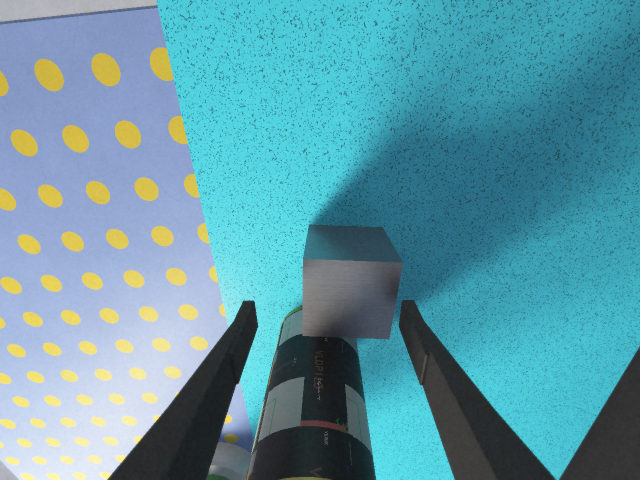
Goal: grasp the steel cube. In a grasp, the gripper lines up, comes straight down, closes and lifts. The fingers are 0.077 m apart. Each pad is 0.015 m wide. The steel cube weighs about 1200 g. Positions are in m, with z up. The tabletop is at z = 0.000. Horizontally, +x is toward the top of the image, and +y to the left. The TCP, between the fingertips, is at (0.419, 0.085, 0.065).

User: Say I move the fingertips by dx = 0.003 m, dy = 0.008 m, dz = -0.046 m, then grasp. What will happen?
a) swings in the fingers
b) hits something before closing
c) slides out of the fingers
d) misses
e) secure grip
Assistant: b

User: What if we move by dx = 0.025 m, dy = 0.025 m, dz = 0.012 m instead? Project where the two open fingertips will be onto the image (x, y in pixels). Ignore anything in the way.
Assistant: (191, 287) and (359, 286)

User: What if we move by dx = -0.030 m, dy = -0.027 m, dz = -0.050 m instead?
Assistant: (312, 302) and (413, 302)
